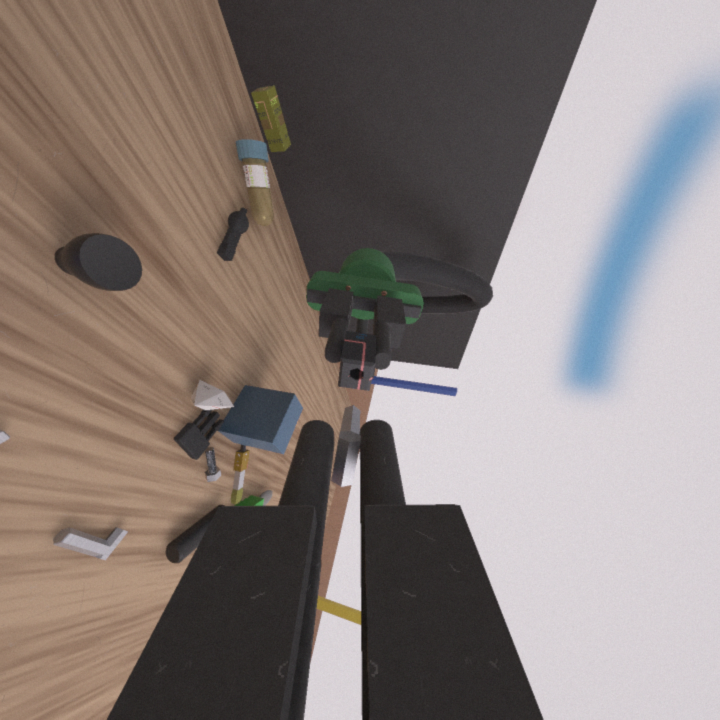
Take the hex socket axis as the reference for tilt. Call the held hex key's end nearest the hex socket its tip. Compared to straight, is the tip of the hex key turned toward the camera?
No

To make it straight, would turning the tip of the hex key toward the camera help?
Yes

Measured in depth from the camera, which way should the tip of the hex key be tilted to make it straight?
Toward the camera
